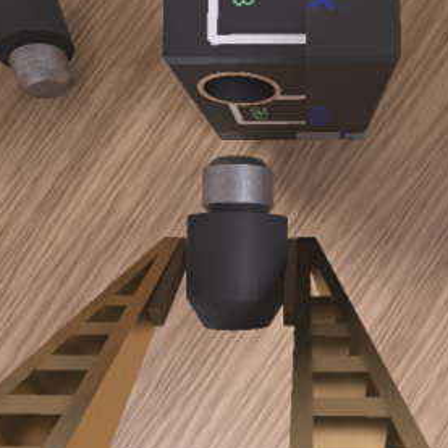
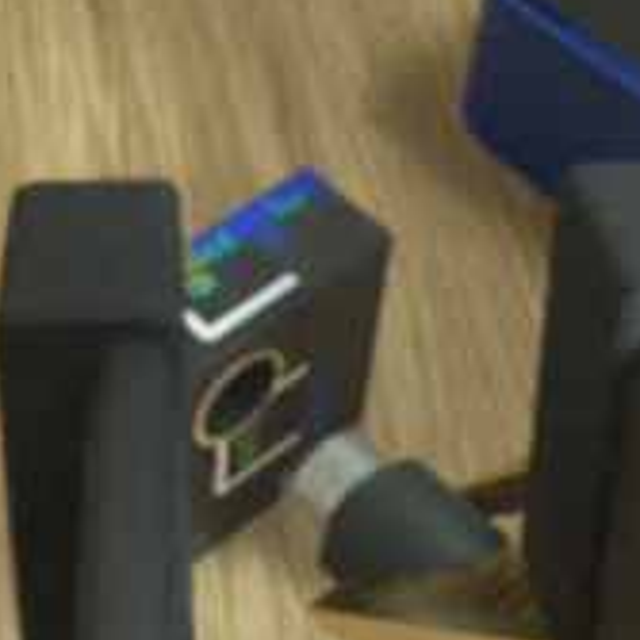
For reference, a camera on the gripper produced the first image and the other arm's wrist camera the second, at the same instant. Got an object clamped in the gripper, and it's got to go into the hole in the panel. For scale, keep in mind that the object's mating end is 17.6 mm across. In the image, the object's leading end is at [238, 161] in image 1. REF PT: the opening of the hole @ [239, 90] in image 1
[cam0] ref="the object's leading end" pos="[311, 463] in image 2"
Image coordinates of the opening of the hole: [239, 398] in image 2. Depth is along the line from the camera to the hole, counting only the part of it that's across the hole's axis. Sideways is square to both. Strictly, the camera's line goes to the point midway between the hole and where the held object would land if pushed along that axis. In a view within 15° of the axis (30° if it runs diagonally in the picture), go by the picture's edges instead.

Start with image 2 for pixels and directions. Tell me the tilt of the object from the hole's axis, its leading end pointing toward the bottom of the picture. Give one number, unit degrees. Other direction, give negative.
0
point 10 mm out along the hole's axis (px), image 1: [239, 129]
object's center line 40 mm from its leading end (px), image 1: [237, 323]
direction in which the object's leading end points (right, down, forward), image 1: [0.00, -1.00, 0.05]
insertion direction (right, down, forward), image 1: [0.00, -1.00, 0.05]
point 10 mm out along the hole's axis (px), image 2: [279, 433]
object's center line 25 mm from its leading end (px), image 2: [419, 559]
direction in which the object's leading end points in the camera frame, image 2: [-0.65, -0.59, 0.48]
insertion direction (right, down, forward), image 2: [-0.65, -0.59, 0.48]
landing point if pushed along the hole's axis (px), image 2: [239, 398]
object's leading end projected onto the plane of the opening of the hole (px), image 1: [239, 90]
